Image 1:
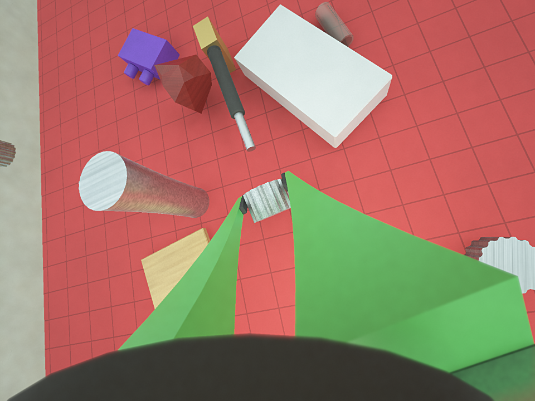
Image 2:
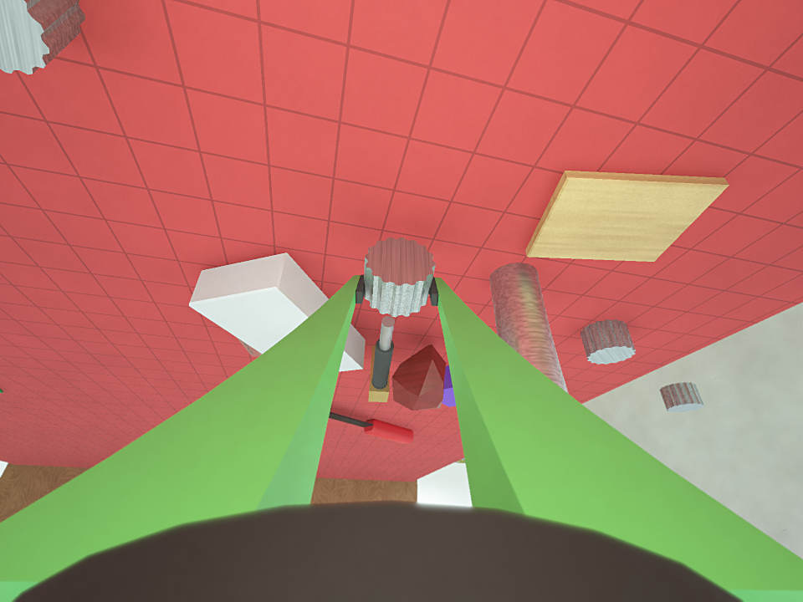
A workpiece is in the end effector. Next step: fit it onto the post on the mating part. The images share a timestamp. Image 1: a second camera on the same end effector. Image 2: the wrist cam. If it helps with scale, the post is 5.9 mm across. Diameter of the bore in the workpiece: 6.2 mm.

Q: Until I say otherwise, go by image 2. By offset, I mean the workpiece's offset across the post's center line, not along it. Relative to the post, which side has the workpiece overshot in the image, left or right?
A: Right
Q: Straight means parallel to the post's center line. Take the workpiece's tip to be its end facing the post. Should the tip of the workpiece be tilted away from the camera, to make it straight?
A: Yes
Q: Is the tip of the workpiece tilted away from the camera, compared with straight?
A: No
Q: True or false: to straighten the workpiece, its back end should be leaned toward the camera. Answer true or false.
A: true
